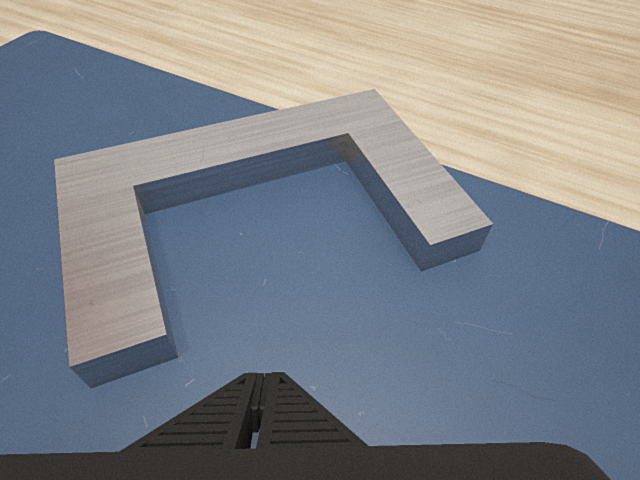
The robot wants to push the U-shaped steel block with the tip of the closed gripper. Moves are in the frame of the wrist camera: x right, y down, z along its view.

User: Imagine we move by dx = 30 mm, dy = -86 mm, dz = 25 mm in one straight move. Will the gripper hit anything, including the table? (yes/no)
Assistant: no

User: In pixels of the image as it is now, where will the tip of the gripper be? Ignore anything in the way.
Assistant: (361, 112)

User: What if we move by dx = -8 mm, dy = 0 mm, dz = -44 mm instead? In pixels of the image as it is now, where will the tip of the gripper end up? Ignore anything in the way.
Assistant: (195, 455)

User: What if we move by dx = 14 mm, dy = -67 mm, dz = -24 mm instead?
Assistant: (311, 132)

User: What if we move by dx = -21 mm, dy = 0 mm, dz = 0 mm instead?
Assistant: (191, 384)

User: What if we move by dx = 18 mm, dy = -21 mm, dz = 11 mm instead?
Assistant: (325, 307)

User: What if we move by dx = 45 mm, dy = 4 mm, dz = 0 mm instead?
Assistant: (419, 396)
